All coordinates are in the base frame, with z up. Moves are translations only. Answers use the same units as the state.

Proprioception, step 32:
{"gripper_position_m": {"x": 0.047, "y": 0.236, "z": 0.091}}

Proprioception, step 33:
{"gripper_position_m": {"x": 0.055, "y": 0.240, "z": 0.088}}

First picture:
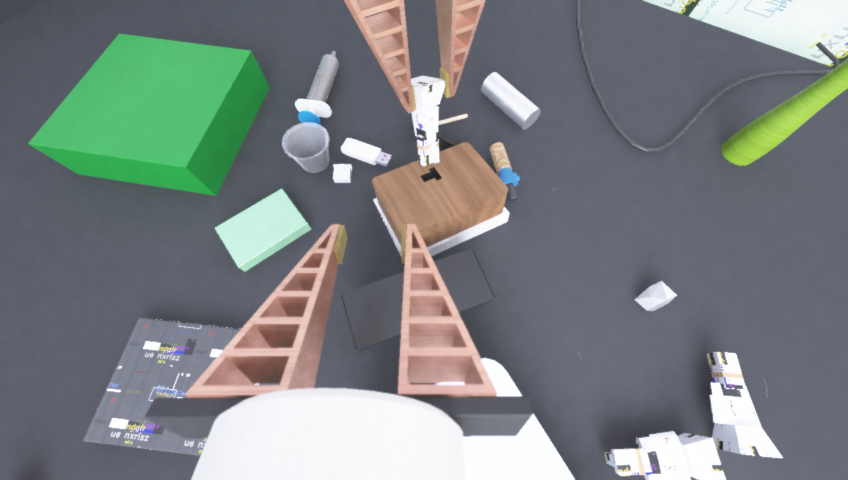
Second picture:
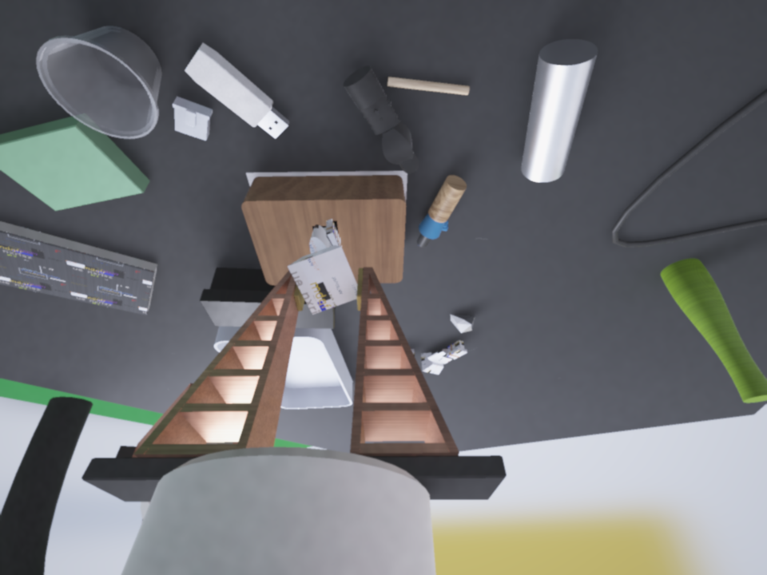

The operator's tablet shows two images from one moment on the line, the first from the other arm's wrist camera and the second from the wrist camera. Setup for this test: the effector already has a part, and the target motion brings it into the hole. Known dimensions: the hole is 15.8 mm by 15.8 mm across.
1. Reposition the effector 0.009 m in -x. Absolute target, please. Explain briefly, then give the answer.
Now at {"x": 0.055, "y": 0.240, "z": 0.088}
Move by {"x": -0.009, "y": 0.000, "z": 0.000}
x: 0.055 - 0.009 = 0.046
y: 0.240 + 0.000 = 0.240
z: 0.088 + 0.000 = 0.088
Answer: {"x": 0.046, "y": 0.240, "z": 0.088}
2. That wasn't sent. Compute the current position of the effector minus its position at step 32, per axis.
{"x": 0.008, "y": 0.004, "z": -0.003}
